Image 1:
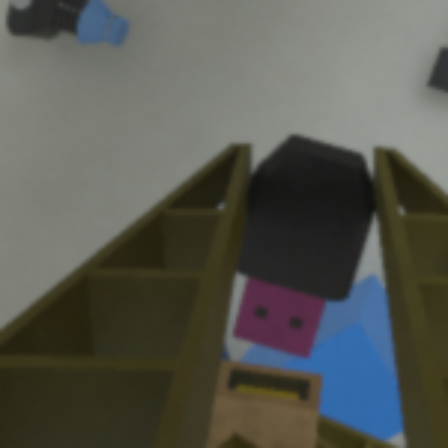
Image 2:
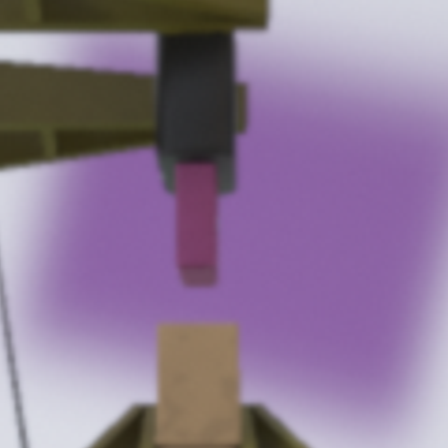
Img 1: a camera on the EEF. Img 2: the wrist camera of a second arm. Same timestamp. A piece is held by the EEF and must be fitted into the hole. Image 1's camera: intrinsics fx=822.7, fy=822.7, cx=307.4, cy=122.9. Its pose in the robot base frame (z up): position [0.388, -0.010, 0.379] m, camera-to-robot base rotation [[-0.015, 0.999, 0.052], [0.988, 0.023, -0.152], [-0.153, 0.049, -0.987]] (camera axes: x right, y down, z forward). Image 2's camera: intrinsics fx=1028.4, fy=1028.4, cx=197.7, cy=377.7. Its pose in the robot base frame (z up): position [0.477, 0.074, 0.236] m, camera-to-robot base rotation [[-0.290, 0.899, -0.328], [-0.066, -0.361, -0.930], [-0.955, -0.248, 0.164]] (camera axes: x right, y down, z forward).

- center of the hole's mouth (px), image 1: (269, 384)
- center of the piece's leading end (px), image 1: (272, 340)
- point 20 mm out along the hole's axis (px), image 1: (281, 271)
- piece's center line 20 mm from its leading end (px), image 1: (304, 226)
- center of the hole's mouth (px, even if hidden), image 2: (198, 343)
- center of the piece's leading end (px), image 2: (198, 277)
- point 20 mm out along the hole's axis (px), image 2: (198, 180)
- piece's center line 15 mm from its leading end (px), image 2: (198, 152)
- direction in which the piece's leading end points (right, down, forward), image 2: [0.00, 1.00, -0.09]
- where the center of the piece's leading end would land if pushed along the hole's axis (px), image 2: (198, 343)
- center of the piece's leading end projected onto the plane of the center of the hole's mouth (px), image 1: (267, 383)

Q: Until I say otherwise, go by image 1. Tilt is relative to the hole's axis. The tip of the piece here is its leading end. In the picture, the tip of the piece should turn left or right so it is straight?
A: right

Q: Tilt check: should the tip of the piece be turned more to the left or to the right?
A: right

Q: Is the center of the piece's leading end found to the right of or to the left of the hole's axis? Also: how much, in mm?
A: left, 0.2 mm

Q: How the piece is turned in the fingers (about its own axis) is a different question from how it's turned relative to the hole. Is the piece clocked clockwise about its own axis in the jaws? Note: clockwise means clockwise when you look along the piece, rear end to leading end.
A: yes
